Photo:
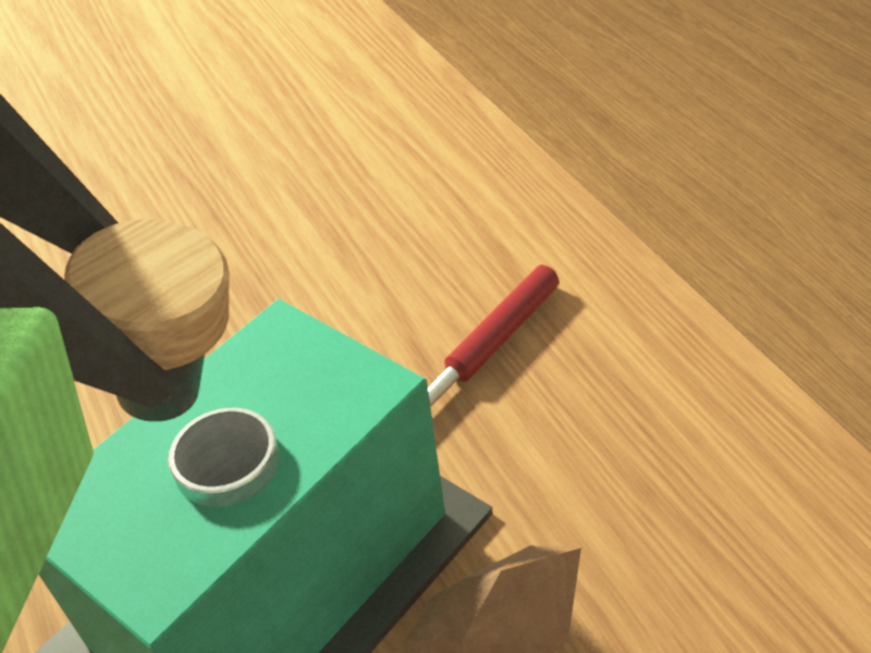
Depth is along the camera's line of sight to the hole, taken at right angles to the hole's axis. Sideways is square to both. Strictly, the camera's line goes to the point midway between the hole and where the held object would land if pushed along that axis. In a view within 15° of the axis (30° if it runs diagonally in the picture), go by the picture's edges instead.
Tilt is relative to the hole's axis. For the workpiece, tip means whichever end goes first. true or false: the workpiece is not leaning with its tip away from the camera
false
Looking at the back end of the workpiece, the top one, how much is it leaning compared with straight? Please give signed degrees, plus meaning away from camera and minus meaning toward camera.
-7°
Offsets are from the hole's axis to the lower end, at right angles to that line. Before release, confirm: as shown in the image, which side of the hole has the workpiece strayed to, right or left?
Left
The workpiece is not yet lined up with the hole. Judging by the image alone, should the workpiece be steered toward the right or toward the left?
Toward the right
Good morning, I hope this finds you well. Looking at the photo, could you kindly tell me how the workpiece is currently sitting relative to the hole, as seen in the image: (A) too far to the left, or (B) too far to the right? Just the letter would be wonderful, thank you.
A
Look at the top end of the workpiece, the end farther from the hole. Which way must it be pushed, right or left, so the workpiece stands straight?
Left
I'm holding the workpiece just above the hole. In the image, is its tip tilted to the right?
No
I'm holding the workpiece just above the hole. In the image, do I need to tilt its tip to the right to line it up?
Yes
